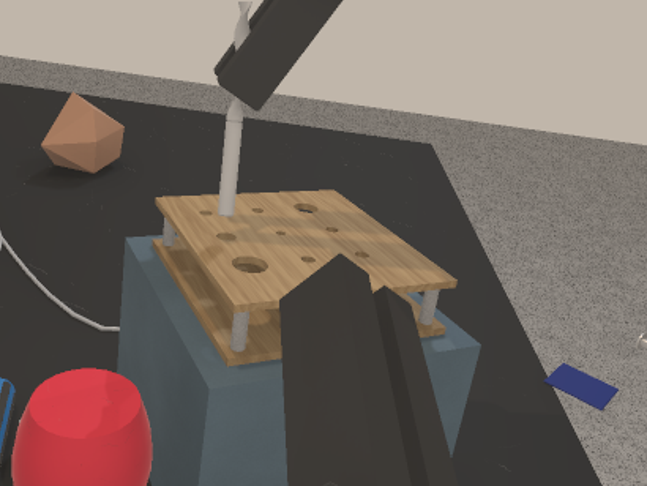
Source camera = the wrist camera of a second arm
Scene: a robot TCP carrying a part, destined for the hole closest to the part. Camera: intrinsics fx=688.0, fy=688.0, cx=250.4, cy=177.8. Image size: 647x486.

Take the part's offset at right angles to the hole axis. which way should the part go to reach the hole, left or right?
right
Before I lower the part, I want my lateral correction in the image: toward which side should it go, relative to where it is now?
The right.
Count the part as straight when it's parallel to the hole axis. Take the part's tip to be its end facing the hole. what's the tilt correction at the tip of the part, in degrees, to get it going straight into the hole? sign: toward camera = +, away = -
-15.4°
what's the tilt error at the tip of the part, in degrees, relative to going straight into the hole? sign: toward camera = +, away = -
+15.4°
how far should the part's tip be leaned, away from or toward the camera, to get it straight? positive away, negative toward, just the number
+15.4°
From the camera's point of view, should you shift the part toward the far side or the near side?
The far side
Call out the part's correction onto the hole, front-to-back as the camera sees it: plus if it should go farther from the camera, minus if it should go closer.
+3 mm
